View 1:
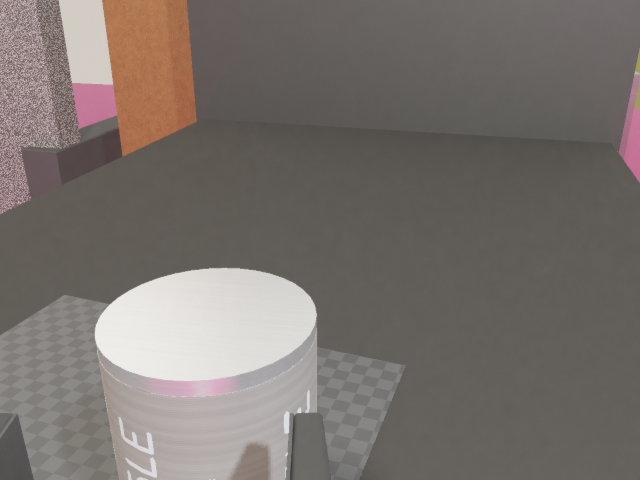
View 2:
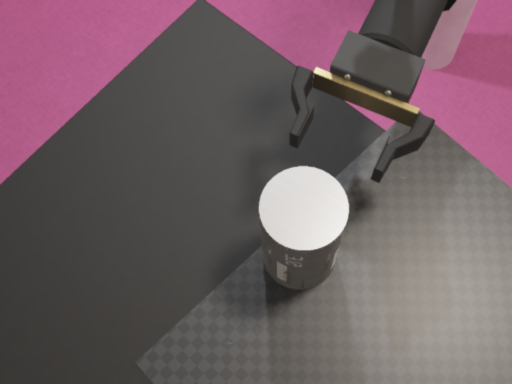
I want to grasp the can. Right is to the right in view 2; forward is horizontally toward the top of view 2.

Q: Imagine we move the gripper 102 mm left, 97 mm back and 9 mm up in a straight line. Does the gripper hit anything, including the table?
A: Yes.
